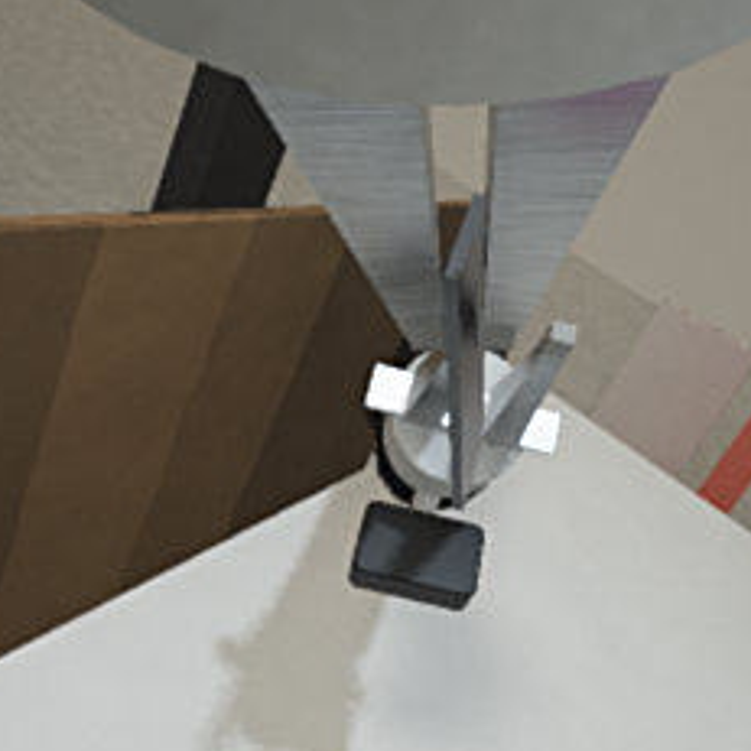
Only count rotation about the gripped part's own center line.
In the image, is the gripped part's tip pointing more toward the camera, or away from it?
Away
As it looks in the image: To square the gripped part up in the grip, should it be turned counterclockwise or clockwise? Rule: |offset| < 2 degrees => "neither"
Counterclockwise
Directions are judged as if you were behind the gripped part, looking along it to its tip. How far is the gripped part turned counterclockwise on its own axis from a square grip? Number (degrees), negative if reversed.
-16
